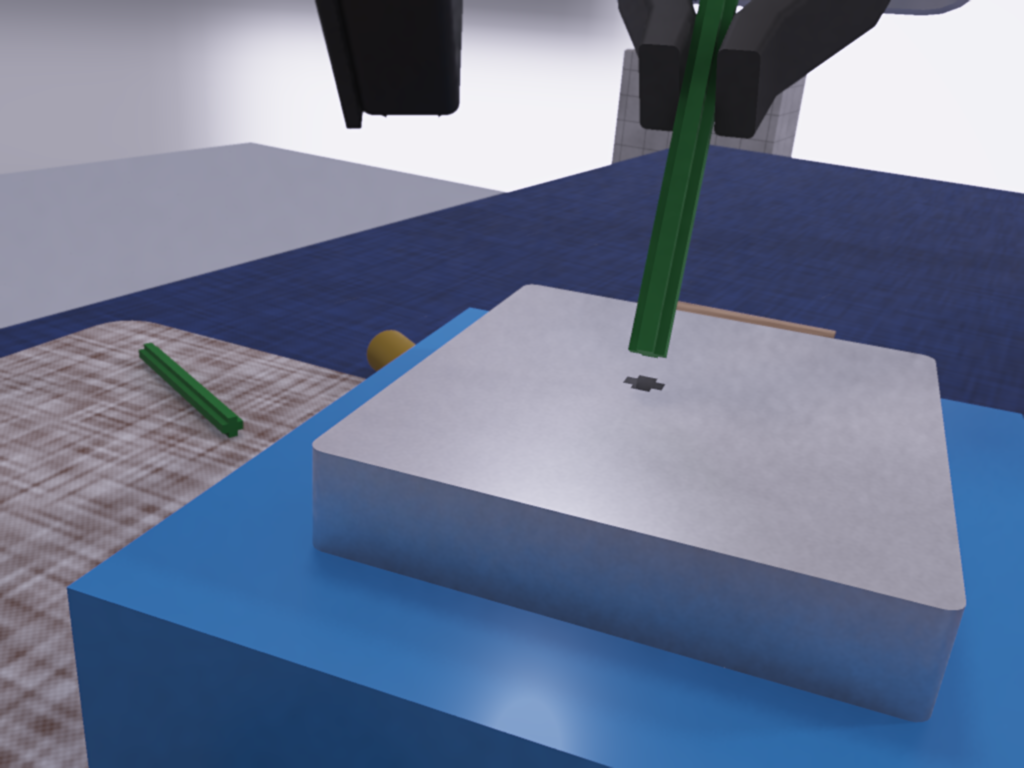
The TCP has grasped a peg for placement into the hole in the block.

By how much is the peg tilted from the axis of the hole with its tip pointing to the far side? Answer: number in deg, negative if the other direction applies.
-28
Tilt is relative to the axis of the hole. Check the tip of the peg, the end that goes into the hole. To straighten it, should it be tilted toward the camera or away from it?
Away from it
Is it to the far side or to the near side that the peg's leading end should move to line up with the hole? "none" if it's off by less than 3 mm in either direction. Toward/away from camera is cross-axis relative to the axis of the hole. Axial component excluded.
Far side
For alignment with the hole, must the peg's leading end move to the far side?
Yes
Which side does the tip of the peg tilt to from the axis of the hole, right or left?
Left
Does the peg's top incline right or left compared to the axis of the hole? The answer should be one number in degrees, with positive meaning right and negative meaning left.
3
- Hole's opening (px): (644, 383)
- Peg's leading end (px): (647, 353)
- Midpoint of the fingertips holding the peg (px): (697, 92)
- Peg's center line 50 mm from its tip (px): (697, 108)
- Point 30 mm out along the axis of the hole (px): (664, 237)
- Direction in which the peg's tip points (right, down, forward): [-0.21, 0.97, -0.08]
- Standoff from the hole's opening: 8.0 mm
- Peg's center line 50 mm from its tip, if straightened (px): (685, 86)
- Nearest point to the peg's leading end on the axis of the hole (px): (649, 346)
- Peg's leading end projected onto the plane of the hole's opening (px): (641, 391)
